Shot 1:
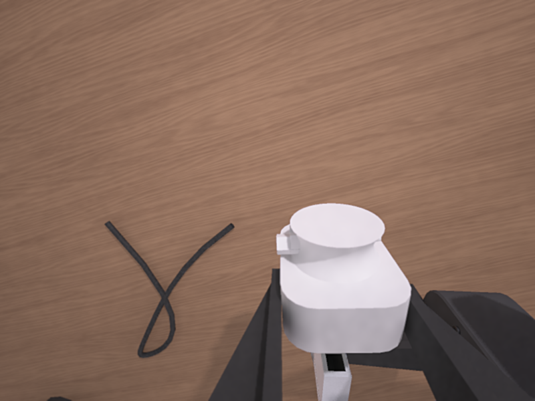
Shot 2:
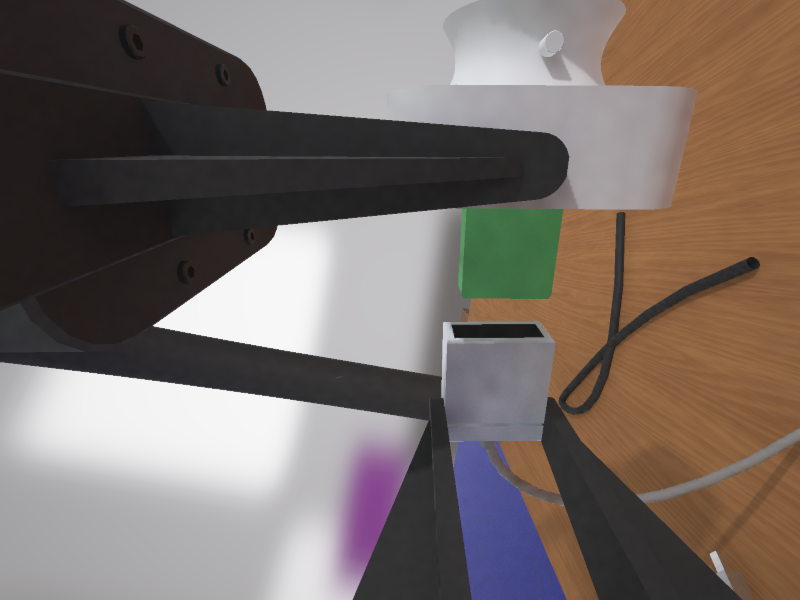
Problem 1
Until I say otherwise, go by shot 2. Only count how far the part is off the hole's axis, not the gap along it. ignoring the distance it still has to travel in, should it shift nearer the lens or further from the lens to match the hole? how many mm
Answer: nearer the lens, 1.7 mm
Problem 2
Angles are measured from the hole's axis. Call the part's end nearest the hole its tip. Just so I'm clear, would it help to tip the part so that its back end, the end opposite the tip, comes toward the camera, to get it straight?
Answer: Yes
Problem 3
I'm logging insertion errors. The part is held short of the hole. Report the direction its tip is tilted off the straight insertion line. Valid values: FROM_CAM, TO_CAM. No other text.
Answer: TO_CAM
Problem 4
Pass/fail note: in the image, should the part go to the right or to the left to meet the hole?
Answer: To the left
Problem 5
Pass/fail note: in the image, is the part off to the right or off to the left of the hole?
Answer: Off to the right
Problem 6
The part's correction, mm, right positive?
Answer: -0.8 mm
